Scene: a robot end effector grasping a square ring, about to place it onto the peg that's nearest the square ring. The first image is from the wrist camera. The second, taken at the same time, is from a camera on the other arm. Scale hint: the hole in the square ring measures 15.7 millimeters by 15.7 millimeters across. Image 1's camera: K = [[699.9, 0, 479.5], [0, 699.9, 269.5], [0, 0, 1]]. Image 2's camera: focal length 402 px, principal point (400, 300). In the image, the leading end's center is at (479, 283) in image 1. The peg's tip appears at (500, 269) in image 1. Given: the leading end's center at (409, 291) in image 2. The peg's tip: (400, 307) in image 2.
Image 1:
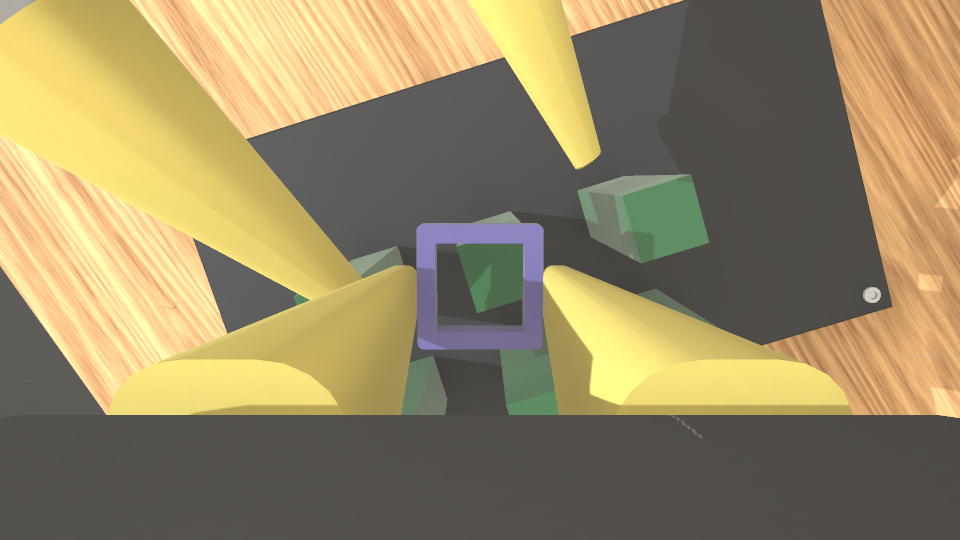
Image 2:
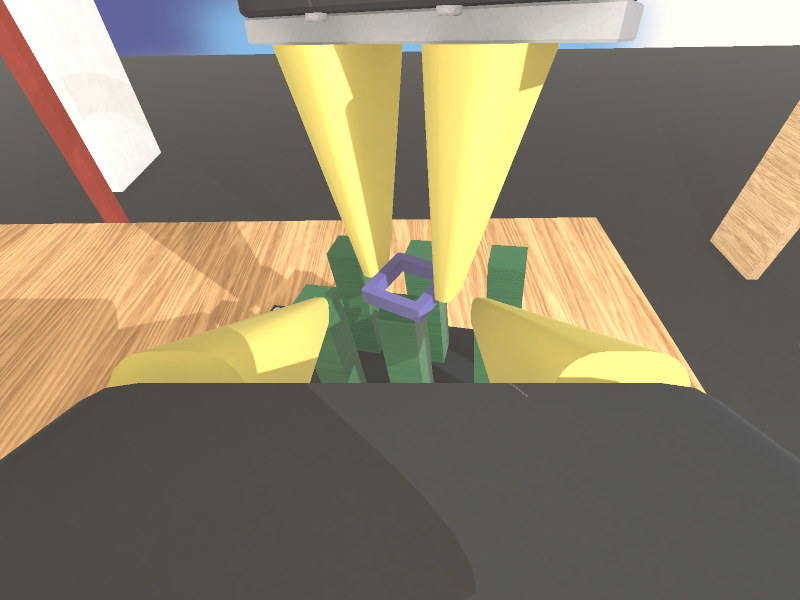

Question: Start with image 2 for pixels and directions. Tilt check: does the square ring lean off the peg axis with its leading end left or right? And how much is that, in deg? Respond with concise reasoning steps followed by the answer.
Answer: Leading end at (409, 291)
10 mm back along its center line: (406, 267)
If it were straight, that would be at (406, 267)
The difference has a component of 0.0 px right
At about 3.18 px/mm, that's 0.0 / 3.18 = 0.0 mm
Its back end leans asin(0.0 / 10) = 0° that way
So: 0°
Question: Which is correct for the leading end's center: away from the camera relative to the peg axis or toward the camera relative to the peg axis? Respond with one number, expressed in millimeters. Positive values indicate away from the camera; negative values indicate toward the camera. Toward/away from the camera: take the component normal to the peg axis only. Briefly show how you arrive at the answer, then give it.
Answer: Leading end at (409, 291), peg at (400, 307)
Gap along the axis ≈ 7.7 mm
Pushed straight on, it lands at (412, 308)
Its miss has a component of 2.6 px toward the camera
Scale that way ≈ 1.99 px/mm
Offset = 2.6 / 1.99 = 1.3 mm
So: -1.3
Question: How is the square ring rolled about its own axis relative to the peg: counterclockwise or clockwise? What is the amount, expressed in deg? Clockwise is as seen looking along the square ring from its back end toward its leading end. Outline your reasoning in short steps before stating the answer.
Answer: Across its leading end, its midline runs from (382, 282) to (439, 301)
Matched to the peg, that would run from (378, 288) to (442, 294)
So it's rolled about 17° clockwise
So: Clockwise, 17°
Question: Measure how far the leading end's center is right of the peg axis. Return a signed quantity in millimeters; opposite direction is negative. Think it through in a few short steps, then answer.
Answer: Leading end at (409, 291), peg at (400, 307)
Gap along the axis ≈ 7.7 mm
Pushed straight on, it lands at (412, 308)
Its miss has a component of 11.7 px right
Scale that way ≈ 2.9 px/mm
Offset = 11.7 / 2.9 = 4.0 mm
So: 4.0
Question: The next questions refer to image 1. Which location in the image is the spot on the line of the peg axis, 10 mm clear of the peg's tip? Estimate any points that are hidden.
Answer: (502, 276)
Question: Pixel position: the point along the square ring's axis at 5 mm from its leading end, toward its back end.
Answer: (479, 287)
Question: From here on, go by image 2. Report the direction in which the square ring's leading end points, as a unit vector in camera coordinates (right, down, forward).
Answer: [0.12, 0.73, 0.67]
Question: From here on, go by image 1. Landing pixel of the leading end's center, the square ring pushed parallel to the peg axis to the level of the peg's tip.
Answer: (479, 277)
